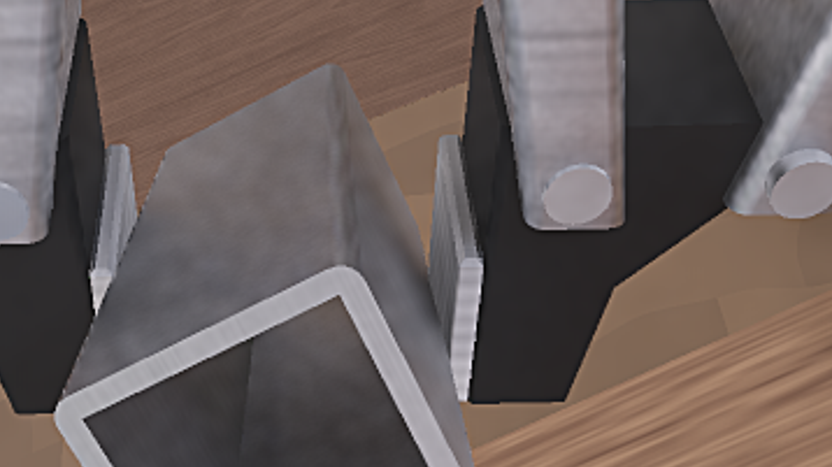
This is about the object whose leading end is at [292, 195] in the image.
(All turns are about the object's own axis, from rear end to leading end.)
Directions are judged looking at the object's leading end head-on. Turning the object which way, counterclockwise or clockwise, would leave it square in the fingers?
counterclockwise
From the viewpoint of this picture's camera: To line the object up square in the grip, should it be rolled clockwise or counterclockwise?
clockwise
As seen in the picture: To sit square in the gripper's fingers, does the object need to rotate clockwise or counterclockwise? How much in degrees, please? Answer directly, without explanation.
clockwise, 26.1°
